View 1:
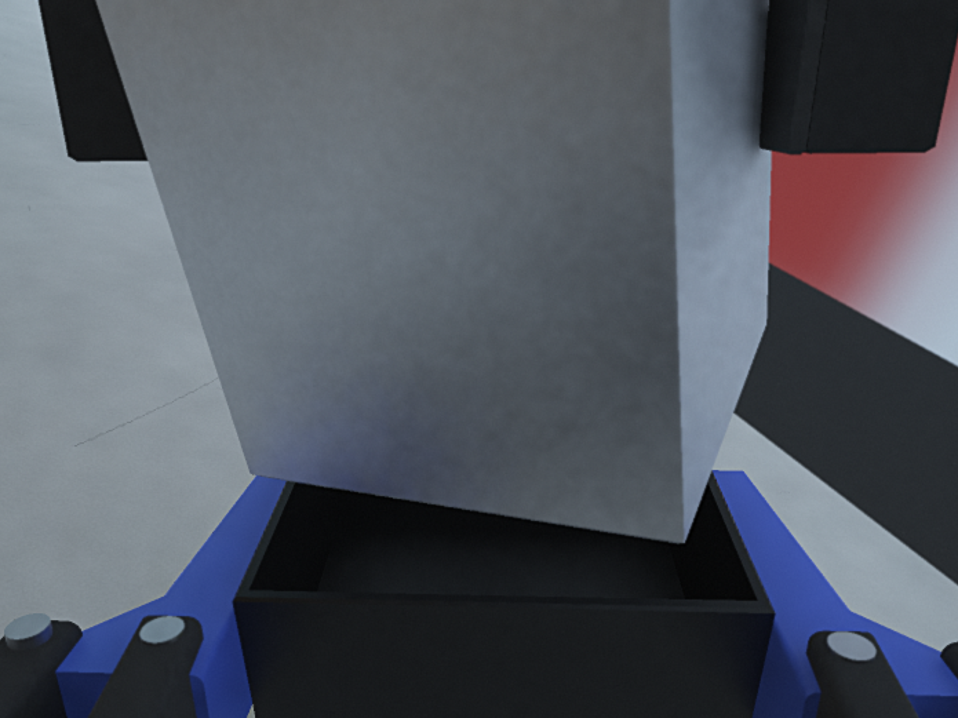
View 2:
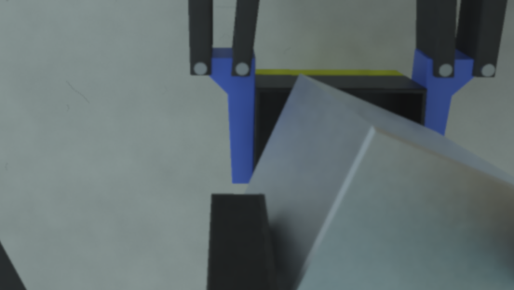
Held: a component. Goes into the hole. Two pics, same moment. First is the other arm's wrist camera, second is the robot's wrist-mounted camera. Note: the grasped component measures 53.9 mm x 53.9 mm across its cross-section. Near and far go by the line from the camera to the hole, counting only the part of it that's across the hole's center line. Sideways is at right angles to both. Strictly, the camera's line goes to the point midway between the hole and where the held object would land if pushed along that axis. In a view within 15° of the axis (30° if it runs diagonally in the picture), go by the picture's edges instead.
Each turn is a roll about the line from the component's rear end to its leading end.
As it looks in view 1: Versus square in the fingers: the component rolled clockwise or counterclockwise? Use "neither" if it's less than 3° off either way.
clockwise
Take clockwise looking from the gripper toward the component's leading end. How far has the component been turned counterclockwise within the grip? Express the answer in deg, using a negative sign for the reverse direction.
-24
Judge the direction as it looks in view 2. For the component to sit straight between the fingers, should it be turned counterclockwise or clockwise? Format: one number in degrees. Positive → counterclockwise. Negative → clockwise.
+24
